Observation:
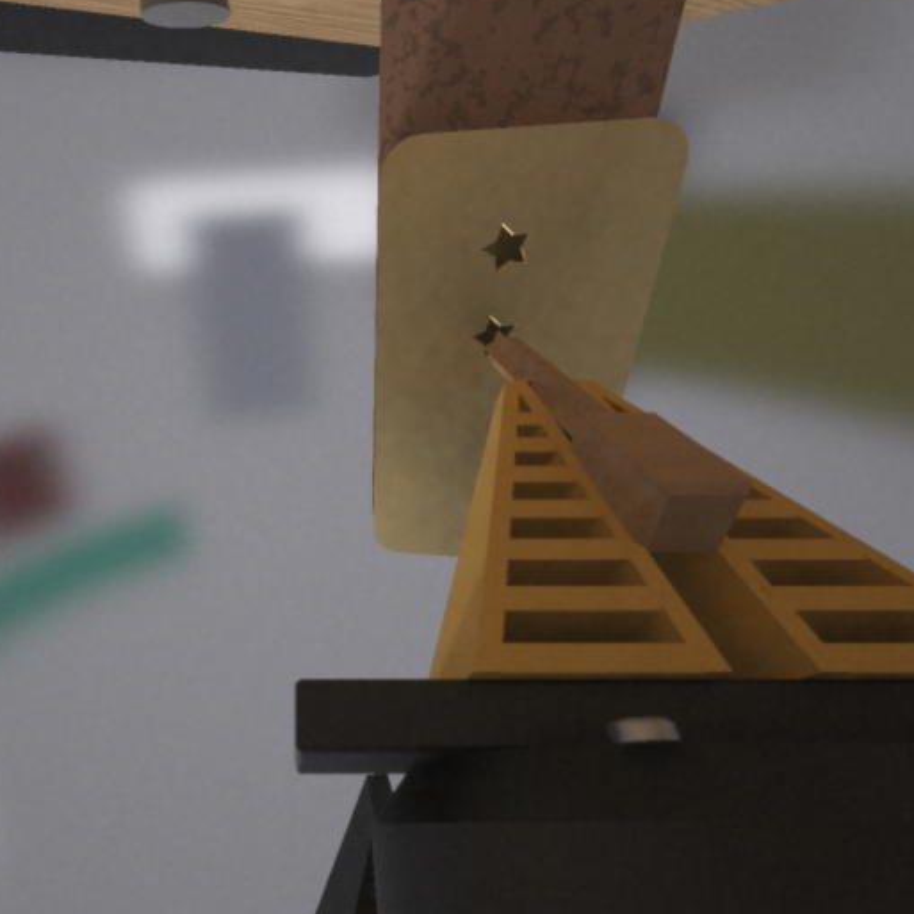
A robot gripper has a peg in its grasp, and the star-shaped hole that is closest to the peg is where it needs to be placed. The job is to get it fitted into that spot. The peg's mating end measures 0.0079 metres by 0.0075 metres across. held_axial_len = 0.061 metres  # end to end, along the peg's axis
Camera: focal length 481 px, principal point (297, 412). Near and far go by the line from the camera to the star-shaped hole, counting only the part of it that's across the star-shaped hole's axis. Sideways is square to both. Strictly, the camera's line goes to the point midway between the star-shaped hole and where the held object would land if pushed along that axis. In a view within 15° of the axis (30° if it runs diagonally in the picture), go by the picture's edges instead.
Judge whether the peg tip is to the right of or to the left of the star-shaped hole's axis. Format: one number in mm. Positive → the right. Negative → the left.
-0.2
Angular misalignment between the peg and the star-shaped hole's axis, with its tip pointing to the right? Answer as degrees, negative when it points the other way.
-8
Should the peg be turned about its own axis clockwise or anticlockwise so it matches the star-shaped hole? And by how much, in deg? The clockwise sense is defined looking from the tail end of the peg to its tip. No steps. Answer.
Anticlockwise, 3°
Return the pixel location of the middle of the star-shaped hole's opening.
(495, 337)
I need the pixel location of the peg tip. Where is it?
(499, 346)
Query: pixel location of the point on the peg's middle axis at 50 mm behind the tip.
(637, 471)
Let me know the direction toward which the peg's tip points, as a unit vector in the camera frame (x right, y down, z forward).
[0.00, -0.46, 0.89]
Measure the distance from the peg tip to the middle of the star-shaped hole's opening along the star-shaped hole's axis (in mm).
6.6 mm
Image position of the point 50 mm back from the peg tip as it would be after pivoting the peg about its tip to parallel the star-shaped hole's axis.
(573, 469)
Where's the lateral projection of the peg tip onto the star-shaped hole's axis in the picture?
(500, 347)
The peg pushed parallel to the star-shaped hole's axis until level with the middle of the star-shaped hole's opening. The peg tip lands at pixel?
(493, 337)
